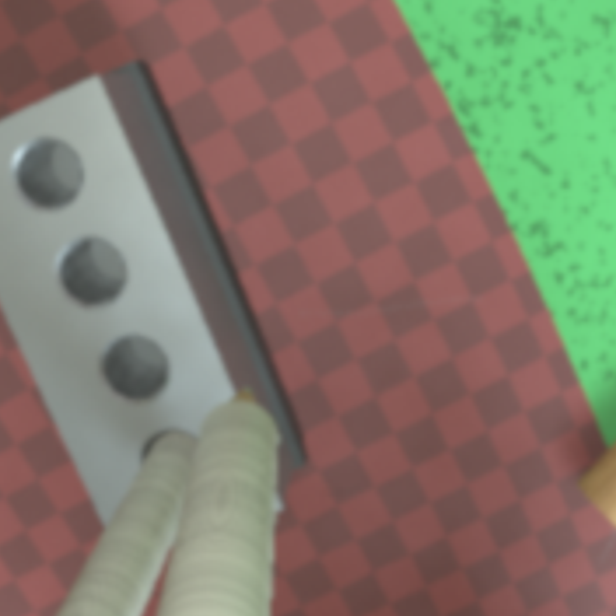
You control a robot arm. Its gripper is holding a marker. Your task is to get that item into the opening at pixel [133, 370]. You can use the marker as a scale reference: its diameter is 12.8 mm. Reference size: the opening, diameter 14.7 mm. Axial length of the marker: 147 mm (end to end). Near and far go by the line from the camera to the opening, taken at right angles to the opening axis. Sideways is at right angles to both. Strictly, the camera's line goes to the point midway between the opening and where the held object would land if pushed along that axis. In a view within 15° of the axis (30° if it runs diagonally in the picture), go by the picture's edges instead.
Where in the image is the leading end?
[244, 389]
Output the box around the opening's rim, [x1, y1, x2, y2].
[101, 338, 166, 401]
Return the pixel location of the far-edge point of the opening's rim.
[118, 396]
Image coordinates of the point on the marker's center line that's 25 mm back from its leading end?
[237, 440]
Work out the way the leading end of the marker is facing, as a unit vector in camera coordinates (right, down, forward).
[0.08, -0.40, 0.91]
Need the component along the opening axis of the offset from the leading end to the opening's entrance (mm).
34.4
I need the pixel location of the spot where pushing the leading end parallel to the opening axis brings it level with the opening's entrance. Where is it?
[265, 339]
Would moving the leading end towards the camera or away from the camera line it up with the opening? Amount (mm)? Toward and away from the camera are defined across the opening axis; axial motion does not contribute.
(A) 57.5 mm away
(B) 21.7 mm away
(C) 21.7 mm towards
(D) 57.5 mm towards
B
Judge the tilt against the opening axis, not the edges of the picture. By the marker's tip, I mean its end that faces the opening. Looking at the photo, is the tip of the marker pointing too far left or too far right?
It's pointing too far left.
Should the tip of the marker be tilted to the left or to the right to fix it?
The tip should be tilted to the right.
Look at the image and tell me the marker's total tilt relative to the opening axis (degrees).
5
